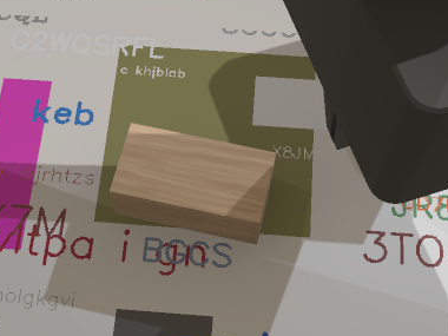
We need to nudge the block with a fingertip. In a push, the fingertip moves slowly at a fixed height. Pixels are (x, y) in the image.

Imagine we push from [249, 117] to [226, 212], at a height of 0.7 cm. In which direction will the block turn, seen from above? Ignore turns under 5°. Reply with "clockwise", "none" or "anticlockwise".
clockwise
